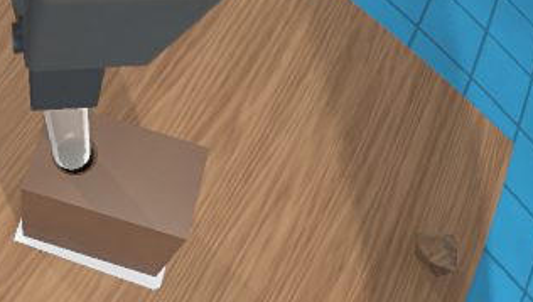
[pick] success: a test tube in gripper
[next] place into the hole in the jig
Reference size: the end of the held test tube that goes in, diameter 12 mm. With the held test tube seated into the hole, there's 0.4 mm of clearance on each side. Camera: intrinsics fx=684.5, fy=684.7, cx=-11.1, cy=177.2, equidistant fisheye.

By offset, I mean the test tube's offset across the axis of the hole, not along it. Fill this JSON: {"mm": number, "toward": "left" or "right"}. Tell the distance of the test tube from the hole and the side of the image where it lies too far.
{"mm": 1.0, "toward": "left"}
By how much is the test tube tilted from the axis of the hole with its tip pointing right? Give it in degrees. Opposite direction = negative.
6
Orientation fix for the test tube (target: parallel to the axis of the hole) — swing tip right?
No
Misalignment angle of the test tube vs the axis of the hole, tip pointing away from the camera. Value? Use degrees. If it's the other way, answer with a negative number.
3
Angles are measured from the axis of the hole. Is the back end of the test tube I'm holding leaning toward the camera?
Yes.
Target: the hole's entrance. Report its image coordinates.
(74, 153)
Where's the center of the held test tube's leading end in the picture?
(71, 152)
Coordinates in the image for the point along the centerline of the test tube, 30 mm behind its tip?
(66, 115)
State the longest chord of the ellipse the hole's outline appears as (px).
39 px
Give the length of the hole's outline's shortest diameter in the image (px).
36 px
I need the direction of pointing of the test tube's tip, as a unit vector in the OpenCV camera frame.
[0.16, 0.31, 0.94]
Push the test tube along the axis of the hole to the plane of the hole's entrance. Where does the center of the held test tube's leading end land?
(71, 157)
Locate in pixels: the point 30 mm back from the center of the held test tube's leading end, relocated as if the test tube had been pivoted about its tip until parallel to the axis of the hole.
(77, 111)
